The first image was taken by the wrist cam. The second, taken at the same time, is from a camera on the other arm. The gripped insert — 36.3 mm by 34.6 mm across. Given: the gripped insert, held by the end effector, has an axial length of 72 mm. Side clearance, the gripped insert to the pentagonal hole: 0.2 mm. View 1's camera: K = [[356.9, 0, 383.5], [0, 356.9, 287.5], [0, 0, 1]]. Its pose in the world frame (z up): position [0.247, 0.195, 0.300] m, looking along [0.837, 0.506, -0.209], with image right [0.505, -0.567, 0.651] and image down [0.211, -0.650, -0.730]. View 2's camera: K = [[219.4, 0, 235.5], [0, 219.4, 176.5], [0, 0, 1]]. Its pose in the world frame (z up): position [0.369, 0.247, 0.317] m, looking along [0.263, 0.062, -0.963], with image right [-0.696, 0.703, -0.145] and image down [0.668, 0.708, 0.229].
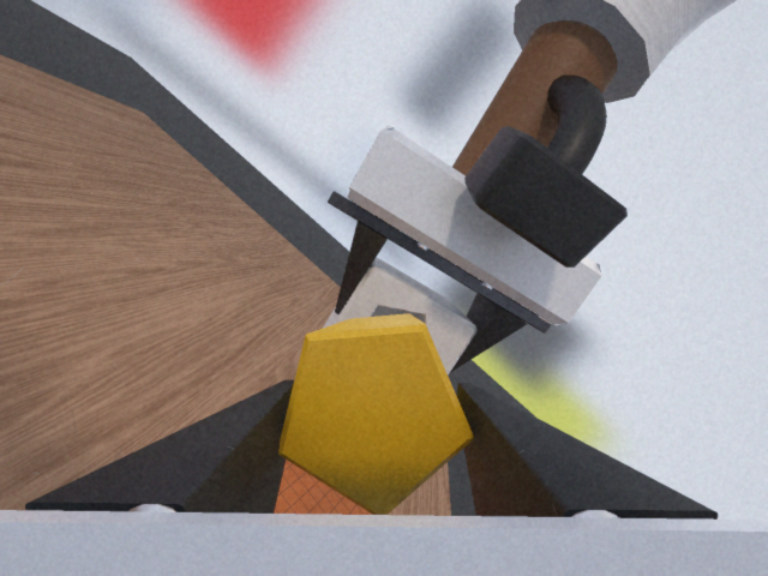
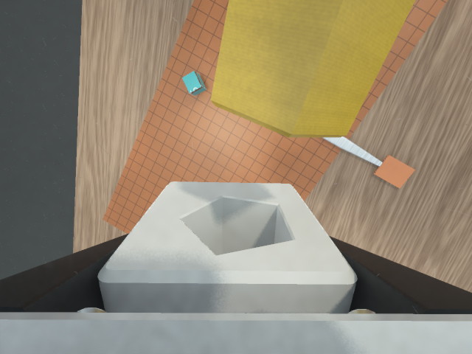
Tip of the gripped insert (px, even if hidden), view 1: (383, 356)
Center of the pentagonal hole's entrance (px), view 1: (393, 341)
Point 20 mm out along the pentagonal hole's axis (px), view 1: (398, 358)
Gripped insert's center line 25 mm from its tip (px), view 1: (381, 368)
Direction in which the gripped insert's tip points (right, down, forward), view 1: [0.03, 0.04, 1.00]
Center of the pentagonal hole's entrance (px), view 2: (238, 218)
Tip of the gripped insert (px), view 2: (276, 117)
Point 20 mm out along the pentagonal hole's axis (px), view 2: (239, 160)
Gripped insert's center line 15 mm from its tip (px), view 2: (295, 58)
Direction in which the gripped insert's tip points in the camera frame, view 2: [-0.24, 0.85, 0.47]
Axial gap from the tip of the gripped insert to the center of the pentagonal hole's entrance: 33.2 mm
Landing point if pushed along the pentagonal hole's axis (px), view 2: (267, 221)
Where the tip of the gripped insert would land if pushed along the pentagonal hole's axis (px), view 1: (378, 328)

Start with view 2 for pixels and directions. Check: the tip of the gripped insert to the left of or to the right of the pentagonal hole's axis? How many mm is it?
9.8 mm right

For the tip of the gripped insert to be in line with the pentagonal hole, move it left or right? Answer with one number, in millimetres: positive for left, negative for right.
9.8

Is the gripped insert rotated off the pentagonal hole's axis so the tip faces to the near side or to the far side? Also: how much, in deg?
9 degrees to the far side

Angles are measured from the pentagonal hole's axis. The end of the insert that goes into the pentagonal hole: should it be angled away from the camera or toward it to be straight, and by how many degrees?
Toward the camera, 9°

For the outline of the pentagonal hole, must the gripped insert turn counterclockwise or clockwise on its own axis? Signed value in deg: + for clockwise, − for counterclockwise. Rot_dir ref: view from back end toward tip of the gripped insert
18

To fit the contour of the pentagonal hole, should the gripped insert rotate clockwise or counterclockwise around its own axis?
Clockwise

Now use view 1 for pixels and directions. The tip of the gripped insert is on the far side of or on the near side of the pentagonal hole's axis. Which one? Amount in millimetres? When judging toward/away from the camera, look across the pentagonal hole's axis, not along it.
8.1 mm to the near side

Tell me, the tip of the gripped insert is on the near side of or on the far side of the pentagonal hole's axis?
Near side

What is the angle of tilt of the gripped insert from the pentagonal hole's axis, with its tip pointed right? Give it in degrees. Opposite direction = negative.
2
